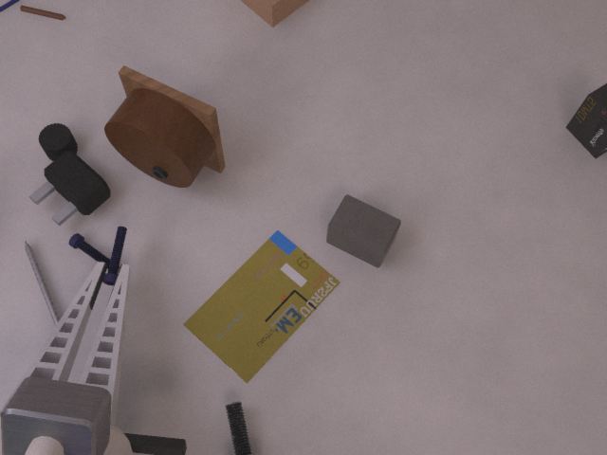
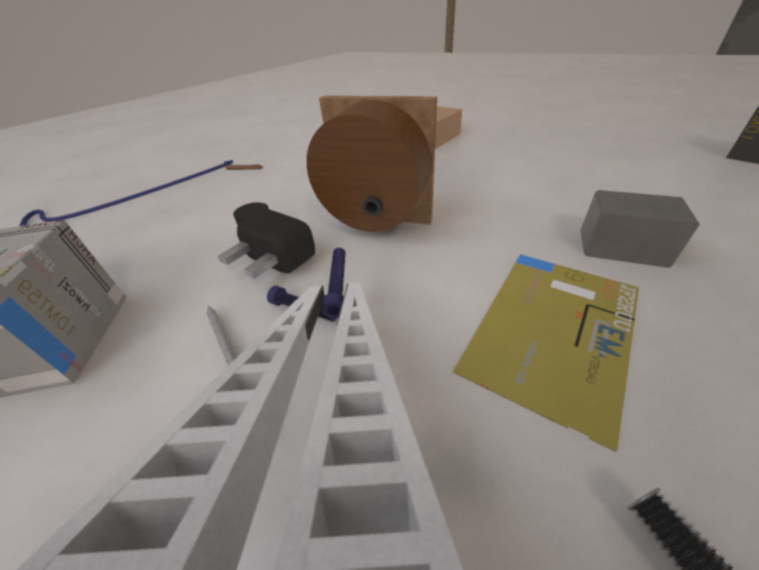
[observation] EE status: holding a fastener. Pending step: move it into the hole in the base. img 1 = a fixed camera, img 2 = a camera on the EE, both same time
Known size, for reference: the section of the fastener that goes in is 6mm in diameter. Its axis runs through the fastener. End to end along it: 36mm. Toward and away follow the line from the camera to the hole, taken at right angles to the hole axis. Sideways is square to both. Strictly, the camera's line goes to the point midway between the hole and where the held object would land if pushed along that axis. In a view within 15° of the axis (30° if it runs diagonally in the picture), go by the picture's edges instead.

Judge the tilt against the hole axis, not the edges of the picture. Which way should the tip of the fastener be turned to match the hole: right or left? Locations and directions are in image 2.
Right

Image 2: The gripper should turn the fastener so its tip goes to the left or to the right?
So the tip goes to the right.

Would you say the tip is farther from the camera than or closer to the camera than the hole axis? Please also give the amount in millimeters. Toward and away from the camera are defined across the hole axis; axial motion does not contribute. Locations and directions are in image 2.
0.3 mm farther

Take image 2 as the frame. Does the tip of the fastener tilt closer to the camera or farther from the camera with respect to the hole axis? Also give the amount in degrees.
13° farther
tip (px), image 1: [122, 228]
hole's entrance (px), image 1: [158, 175]
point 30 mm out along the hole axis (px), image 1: [132, 212]
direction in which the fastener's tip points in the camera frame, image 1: [0.10, -0.91, 0.40]
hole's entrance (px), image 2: [371, 207]
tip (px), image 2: [339, 252]
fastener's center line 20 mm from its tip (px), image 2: [336, 281]
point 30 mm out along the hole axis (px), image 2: [348, 237]
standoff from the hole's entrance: 41.4 mm
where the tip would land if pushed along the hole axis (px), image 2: [372, 208]
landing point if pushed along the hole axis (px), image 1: [158, 175]
